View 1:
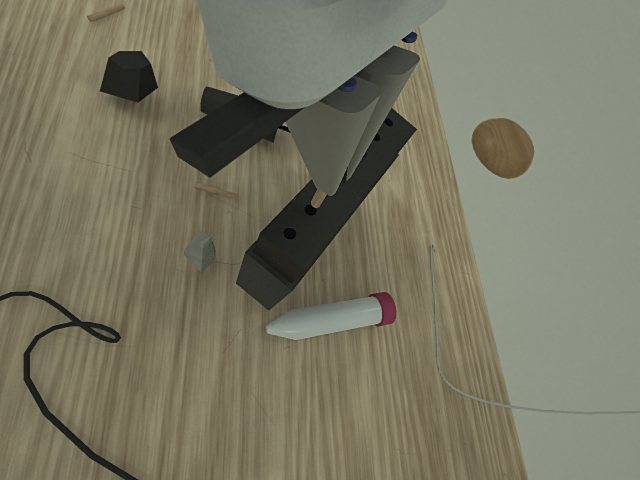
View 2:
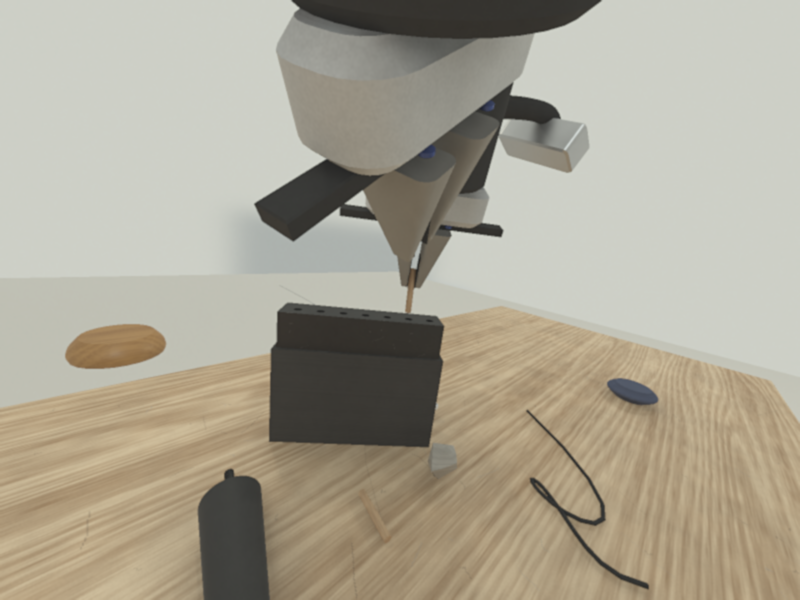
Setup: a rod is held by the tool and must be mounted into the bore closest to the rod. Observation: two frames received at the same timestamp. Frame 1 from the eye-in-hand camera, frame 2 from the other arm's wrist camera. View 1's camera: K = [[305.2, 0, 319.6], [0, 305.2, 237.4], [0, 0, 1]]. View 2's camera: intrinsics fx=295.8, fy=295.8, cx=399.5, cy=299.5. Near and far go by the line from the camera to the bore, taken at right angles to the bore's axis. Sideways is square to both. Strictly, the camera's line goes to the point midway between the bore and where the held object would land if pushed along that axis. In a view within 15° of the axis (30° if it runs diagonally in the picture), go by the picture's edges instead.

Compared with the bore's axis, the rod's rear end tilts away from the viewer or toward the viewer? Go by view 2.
toward
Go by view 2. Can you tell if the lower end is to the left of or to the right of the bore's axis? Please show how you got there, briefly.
Lower end at (408, 311), bore at (408, 319)
Gap along the axis ≈ 6.1 mm
Pushed straight in, it lands at (407, 318)
Its miss has a component of 1.6 px to the left
Scale that way ≈ 1.18 px/mm
Offset = 1.6 / 1.18 = 1.4 mm
Answer: left
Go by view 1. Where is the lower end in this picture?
(315, 203)
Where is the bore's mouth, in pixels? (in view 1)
(310, 209)
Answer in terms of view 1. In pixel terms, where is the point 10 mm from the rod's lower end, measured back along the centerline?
(321, 193)
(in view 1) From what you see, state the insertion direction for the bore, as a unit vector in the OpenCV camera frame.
[-0.31, 0.34, 0.89]
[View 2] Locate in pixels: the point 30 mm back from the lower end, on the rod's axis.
(412, 277)
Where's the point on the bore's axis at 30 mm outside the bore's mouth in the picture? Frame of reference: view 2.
(413, 284)
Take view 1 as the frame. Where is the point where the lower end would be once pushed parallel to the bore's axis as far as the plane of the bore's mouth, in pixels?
(312, 208)
